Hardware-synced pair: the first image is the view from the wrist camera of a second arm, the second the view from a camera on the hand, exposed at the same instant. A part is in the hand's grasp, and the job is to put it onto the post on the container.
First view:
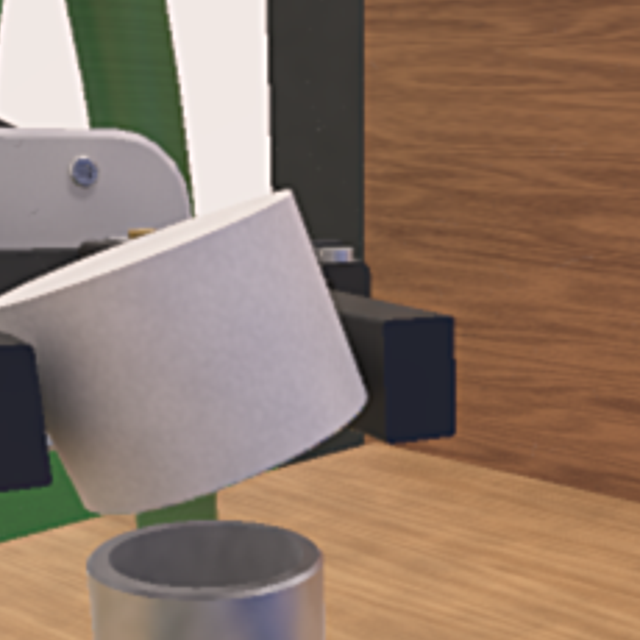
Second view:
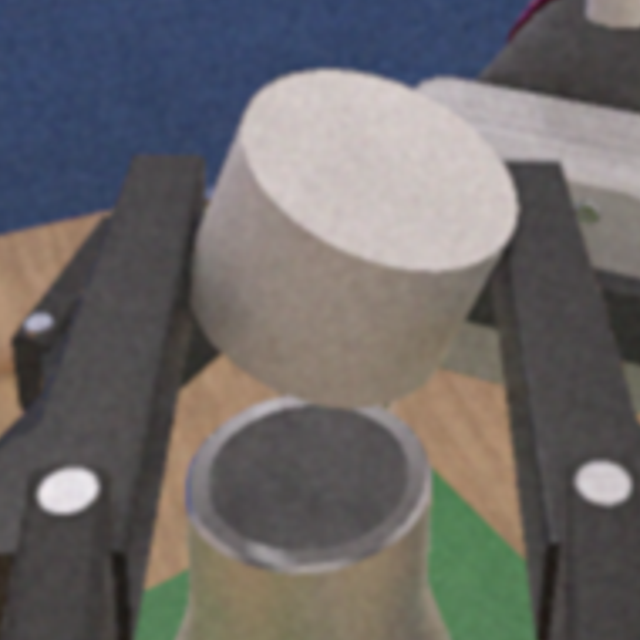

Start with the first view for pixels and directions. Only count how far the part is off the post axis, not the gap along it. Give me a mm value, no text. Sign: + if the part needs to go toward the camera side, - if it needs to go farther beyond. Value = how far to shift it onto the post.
-11
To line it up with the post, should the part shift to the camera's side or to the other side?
the other side
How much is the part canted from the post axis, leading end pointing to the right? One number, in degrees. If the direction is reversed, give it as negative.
21
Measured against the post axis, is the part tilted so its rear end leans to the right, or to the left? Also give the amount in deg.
21° left
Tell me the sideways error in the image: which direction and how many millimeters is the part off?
Right, 3 mm
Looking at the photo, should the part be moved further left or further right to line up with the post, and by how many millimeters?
Further left, 3 mm
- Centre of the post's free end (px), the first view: [207, 553]
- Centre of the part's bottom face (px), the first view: [227, 447]
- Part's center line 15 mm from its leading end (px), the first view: [167, 311]
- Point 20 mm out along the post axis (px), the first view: [198, 386]
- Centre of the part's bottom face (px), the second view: [320, 299]
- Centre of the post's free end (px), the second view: [309, 472]
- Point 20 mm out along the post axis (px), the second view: [308, 329]
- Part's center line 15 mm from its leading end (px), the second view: [363, 206]
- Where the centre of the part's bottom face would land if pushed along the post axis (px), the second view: [320, 405]
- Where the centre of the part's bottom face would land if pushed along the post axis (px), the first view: [233, 585]
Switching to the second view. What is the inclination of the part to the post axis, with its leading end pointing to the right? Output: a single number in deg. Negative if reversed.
-19
